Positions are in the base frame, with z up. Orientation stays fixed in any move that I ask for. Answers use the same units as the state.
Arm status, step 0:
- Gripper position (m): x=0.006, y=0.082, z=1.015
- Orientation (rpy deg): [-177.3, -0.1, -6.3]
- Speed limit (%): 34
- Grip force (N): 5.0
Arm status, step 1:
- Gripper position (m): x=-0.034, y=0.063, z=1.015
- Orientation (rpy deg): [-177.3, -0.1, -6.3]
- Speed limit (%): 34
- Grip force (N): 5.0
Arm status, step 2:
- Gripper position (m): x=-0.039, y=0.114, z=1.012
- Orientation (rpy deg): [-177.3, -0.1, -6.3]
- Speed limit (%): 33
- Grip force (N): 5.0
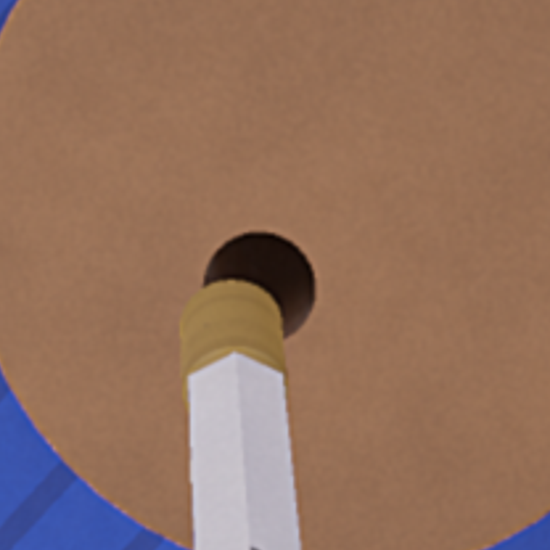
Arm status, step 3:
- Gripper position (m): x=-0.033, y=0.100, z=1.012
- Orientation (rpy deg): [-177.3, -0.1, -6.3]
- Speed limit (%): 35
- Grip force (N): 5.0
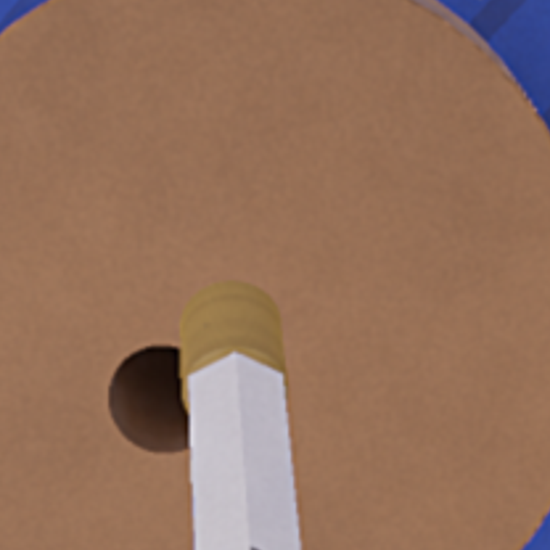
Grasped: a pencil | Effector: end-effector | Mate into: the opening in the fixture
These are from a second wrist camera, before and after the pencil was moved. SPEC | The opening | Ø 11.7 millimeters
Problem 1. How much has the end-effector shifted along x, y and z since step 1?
x=0.001, y=0.037, z=-0.003
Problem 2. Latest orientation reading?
[-177.3, -0.1, -6.3]
